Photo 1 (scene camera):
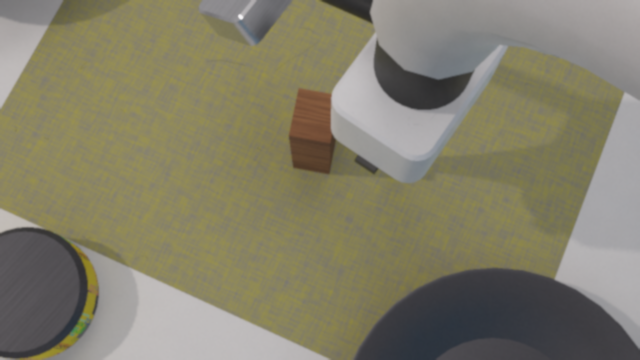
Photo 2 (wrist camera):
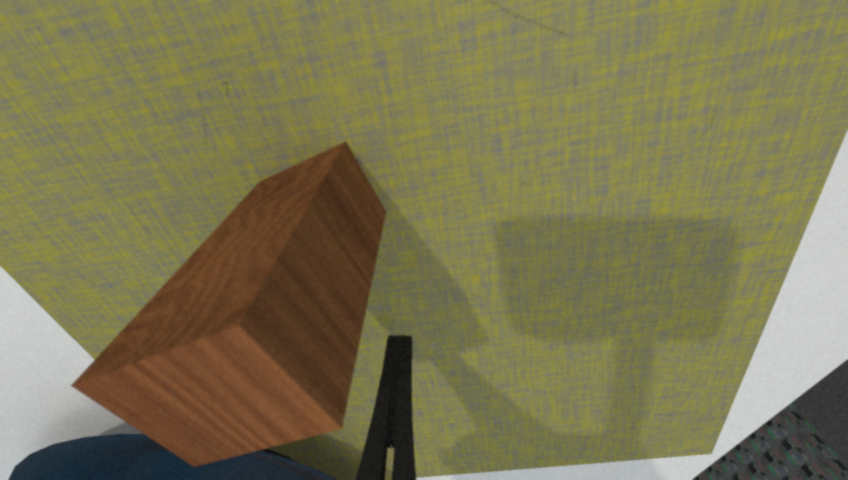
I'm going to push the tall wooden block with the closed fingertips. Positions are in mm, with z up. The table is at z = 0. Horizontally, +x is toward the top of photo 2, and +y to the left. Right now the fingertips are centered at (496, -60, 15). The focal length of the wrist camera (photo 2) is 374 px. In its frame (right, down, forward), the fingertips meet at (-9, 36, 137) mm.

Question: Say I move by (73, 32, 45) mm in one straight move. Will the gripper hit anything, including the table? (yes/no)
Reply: yes

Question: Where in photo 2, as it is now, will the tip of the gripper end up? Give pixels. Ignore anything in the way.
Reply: (165, 237)

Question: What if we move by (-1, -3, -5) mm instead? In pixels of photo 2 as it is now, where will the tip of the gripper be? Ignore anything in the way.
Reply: (408, 331)

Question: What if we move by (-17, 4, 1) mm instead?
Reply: (390, 371)

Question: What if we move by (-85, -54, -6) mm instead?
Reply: (514, 449)
